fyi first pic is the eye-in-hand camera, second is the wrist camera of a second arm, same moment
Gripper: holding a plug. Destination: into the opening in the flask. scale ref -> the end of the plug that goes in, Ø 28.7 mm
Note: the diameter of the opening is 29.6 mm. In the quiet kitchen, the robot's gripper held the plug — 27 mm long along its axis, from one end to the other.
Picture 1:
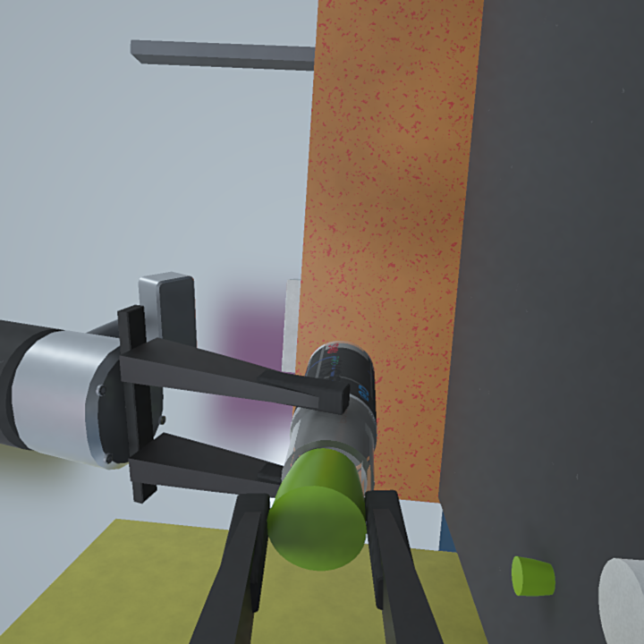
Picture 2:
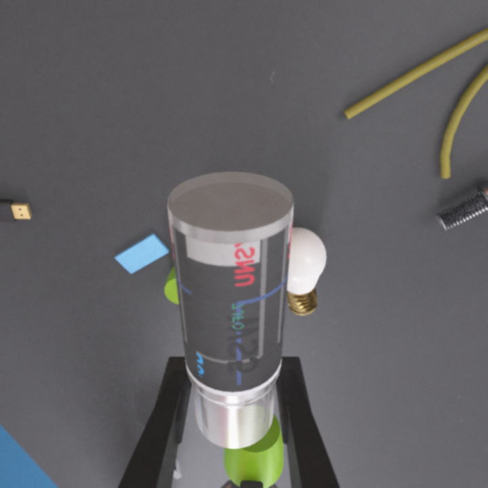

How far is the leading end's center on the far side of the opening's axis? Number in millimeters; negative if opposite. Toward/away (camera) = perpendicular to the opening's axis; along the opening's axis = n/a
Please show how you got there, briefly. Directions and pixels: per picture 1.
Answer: Picture 1: leading end at (324, 478), opening at (327, 481)
Picture 2: leading end at (254, 427), opening at (234, 411)
Let g be the gap along the axis, d the offset away from picture 1's camera, and s the offset to the right in picture 1
s ≈ -1.2 mm
In picture 1 it looks -0.8 mm out along the axis: 0.55 g + 0.83 d = -0.8
In picture 2 it looks 9.3 mm across the axis (right is positive): -1.0 d - 0.04 s = 9.3
Solving: g = 12.5 mm, d = -9.3 mm
Final answer: -9.3
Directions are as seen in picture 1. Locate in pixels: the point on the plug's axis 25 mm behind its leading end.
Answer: (317, 525)
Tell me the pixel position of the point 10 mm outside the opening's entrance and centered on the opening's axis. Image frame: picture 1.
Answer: (325, 497)
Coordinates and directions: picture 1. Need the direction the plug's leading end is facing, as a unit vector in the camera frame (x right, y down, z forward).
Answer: [0.10, -0.29, 0.95]
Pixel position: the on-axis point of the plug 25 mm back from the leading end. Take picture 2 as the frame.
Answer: (253, 457)
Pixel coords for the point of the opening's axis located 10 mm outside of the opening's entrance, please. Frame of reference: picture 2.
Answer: (234, 423)
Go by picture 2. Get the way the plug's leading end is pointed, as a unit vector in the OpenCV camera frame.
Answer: [0.00, -0.84, -0.54]
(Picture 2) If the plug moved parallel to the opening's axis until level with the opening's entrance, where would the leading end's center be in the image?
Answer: (255, 411)
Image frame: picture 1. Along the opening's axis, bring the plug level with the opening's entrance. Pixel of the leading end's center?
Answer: (327, 459)
